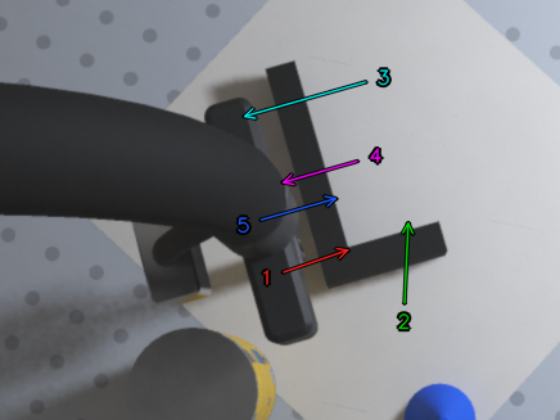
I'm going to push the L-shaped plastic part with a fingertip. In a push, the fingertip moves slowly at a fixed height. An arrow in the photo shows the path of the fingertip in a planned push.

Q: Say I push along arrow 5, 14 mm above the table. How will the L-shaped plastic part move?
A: It slides along with almost no turn.
